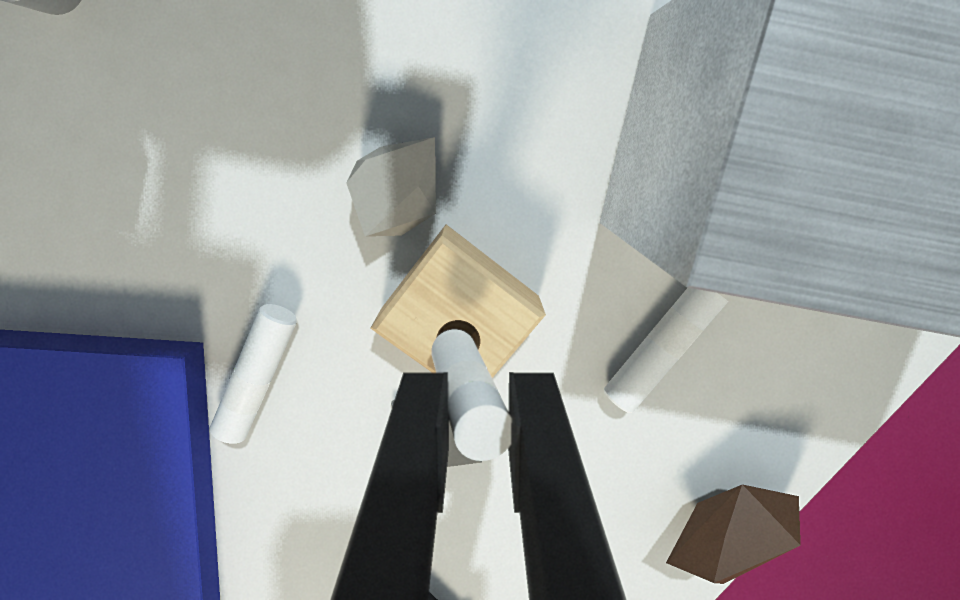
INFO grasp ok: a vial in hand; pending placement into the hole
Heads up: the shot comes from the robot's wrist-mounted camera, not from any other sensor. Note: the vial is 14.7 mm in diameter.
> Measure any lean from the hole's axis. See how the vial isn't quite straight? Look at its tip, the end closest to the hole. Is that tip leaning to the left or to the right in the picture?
Left
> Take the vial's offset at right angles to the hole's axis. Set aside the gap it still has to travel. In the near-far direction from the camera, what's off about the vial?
It's too near the camera.
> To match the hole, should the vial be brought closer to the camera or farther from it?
Farther
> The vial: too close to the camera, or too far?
Too close
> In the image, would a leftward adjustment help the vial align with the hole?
No
